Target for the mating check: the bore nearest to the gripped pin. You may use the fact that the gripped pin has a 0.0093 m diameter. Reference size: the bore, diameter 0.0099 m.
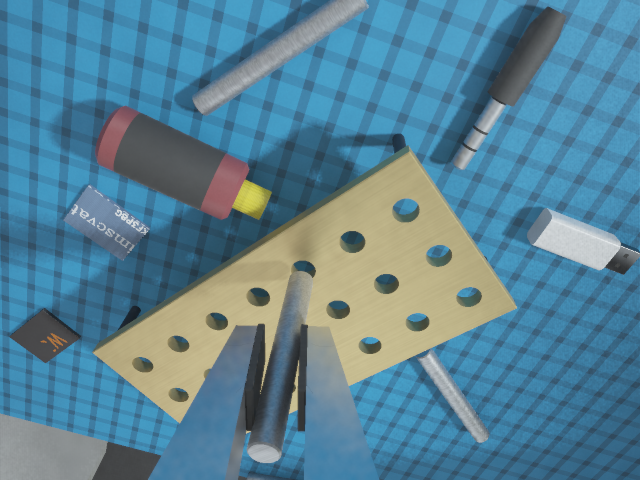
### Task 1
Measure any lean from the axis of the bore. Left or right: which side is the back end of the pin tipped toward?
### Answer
Left

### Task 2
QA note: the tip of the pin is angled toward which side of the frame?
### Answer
Right

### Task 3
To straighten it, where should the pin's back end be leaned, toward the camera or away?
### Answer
It should be leaned toward the camera.

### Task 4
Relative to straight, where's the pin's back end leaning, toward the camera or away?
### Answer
It's leaning away from the camera.

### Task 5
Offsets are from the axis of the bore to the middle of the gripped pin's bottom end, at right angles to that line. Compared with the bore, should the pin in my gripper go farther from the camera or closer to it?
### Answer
It should go farther from the camera.
